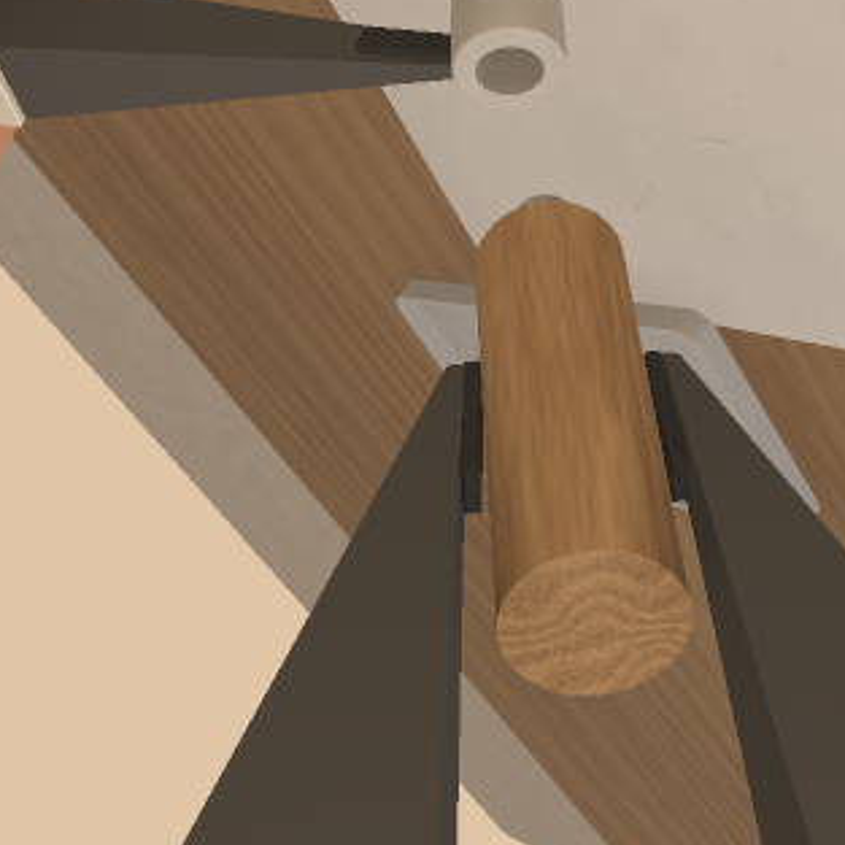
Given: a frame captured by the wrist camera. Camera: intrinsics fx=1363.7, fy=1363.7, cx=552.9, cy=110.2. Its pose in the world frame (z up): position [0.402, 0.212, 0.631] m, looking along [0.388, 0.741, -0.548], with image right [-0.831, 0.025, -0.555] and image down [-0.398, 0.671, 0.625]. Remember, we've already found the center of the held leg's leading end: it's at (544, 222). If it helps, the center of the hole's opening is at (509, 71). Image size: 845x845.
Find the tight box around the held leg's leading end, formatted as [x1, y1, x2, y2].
[511, 193, 576, 250]
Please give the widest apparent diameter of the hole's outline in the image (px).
69 px
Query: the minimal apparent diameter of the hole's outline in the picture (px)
48 px
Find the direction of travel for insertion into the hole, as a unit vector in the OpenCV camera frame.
[-0.06, -0.74, 0.67]
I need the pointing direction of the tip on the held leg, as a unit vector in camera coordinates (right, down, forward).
[-0.07, -0.43, 0.90]
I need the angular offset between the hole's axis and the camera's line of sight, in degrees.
46 degrees
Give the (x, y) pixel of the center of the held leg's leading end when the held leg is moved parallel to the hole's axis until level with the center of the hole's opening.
(534, 74)
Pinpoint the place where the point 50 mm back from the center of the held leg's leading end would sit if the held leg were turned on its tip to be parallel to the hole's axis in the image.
(566, 549)
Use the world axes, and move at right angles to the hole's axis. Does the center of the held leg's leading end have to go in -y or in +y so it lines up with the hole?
-y
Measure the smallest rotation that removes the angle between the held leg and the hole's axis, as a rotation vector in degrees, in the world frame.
[-17, 2, -13]
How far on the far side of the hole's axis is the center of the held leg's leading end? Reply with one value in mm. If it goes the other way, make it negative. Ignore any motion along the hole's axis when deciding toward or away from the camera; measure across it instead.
1.0
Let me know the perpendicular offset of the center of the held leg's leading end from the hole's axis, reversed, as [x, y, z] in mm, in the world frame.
[3.1, -1.0, 2.3]
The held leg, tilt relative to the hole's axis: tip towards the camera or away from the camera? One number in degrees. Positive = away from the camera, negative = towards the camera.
22
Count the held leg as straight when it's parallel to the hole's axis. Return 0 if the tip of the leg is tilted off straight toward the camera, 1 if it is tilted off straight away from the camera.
1
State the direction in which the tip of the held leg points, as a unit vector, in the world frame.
[0.58, 0.37, -0.72]
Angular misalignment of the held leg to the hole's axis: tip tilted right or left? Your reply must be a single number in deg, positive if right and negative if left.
-1
